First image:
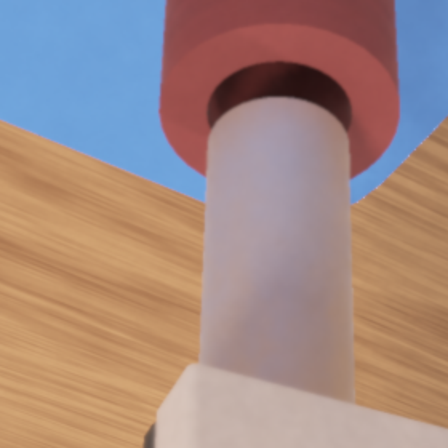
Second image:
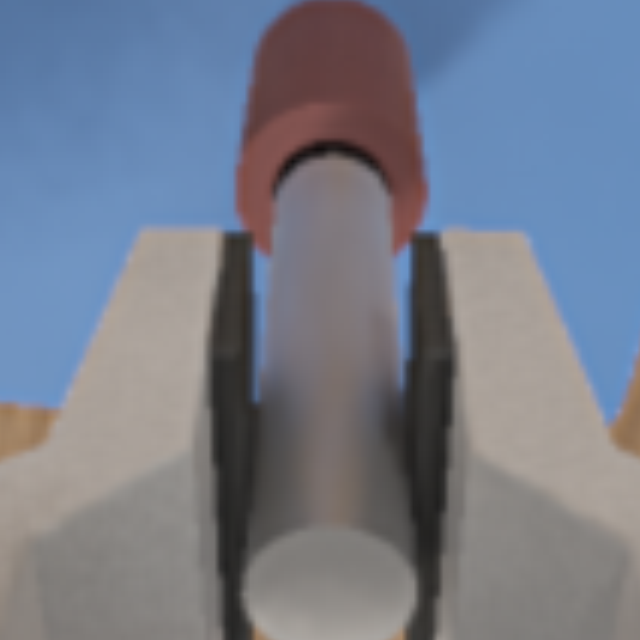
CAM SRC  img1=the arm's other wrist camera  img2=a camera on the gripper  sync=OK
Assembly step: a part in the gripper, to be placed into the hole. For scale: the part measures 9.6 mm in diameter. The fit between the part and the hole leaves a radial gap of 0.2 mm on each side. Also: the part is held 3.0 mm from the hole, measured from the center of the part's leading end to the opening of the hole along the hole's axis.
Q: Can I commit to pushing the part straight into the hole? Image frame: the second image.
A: Yes. It's lined up and straight, so slide it straight in.
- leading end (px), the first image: (278, 148)
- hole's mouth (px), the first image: (279, 114)
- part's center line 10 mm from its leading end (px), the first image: (277, 262)
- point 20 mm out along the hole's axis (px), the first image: (277, 348)
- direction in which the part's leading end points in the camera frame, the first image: [0.00, -0.82, 0.57]
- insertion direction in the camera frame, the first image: [0.00, -0.82, 0.57]
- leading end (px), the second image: (332, 209)
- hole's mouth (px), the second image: (331, 193)
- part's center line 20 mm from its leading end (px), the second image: (331, 333)
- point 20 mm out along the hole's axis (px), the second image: (330, 311)
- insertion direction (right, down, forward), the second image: [0.02, -0.58, 0.81]
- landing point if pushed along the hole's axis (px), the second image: (332, 193)
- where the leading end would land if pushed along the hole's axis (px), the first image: (278, 115)
